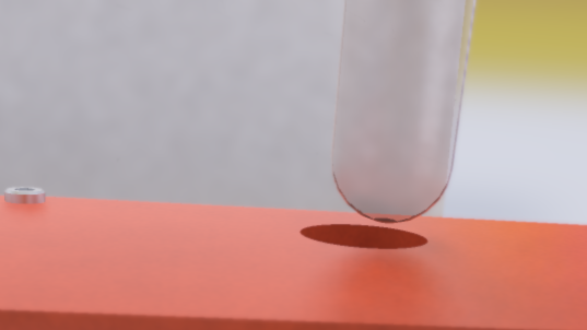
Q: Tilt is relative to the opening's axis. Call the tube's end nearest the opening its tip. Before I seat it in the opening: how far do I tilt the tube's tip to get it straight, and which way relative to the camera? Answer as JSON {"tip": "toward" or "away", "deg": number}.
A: {"tip": "toward", "deg": 3.4}
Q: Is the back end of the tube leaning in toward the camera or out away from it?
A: toward
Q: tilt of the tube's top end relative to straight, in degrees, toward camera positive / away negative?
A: +3.4°
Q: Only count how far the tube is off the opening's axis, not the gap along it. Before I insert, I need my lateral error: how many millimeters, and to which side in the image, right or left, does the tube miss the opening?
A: 2.8 mm, right
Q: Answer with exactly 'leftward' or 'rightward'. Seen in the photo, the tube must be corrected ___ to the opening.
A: leftward
